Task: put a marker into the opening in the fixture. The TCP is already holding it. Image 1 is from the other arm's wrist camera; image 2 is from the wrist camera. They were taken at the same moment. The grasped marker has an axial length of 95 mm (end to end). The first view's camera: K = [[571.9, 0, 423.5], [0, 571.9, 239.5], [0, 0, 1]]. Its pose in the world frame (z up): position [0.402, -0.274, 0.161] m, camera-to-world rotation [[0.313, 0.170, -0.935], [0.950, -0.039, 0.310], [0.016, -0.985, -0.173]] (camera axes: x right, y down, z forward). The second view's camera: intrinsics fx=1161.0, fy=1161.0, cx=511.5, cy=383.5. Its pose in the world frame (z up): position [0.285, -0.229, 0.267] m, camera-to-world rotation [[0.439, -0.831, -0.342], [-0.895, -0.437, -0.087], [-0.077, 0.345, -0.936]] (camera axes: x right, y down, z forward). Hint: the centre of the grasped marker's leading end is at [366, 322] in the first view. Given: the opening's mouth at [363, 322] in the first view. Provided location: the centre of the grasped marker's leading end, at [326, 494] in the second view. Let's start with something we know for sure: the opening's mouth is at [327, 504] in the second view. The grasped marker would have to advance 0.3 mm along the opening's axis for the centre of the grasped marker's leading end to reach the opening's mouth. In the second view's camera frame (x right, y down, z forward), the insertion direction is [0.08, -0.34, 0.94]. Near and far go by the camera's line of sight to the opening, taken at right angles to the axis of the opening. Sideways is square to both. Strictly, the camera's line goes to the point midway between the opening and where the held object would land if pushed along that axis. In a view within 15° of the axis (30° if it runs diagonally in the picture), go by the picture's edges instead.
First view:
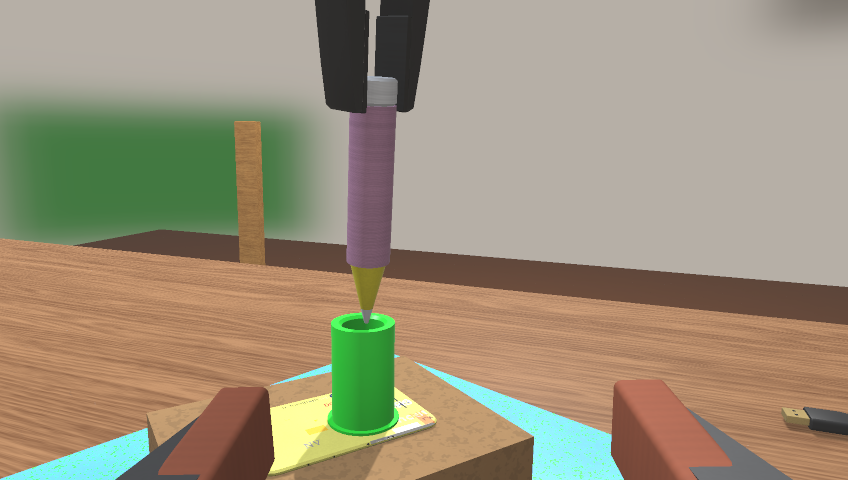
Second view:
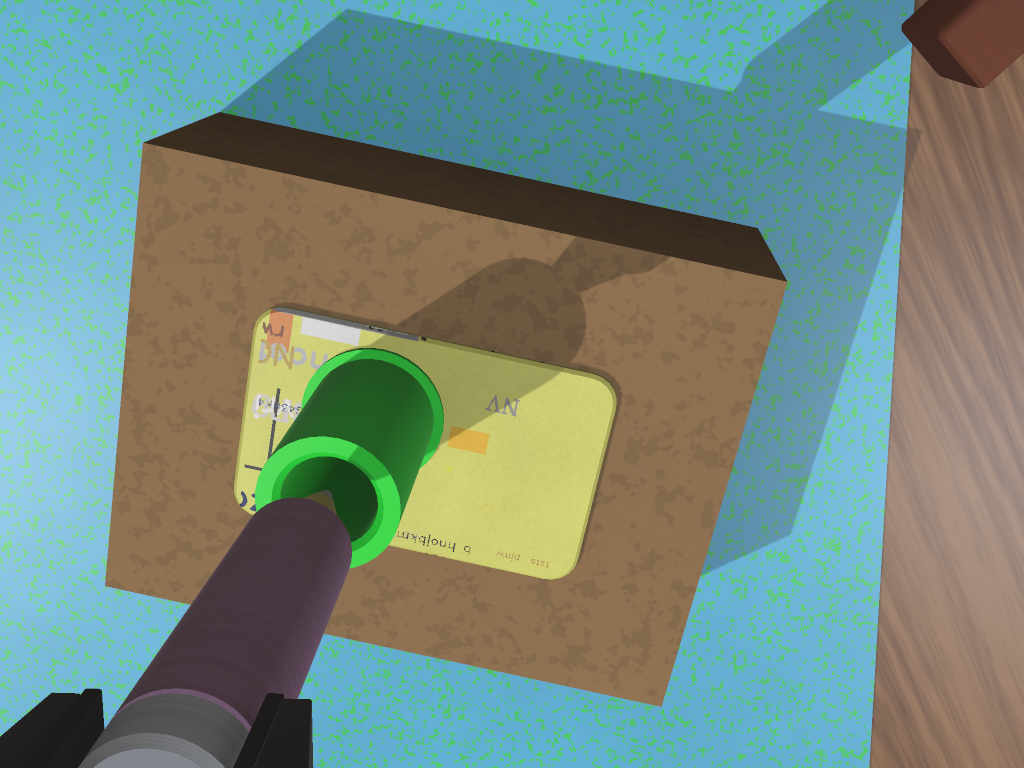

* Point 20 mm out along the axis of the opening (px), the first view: [363, 273]
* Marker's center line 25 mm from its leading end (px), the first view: [368, 264]
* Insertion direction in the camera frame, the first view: [-0.02, 0.98, 0.17]
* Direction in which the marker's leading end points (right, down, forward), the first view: [-0.06, 0.95, 0.30]
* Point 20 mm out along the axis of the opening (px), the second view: [298, 560]
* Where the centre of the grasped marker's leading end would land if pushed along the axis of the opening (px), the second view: [326, 493]
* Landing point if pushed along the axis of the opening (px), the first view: [366, 323]
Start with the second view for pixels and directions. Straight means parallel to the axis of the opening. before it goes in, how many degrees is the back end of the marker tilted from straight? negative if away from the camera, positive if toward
+8°
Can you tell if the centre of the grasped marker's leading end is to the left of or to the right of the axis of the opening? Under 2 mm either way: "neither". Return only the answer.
neither
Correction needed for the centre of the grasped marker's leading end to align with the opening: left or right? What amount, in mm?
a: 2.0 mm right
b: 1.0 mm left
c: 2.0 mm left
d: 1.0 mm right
d
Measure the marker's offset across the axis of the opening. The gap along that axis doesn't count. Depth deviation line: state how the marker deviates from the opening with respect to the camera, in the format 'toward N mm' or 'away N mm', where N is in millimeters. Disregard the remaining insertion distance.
toward 1.8 mm
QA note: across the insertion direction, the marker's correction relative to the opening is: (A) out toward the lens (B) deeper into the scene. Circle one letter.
B
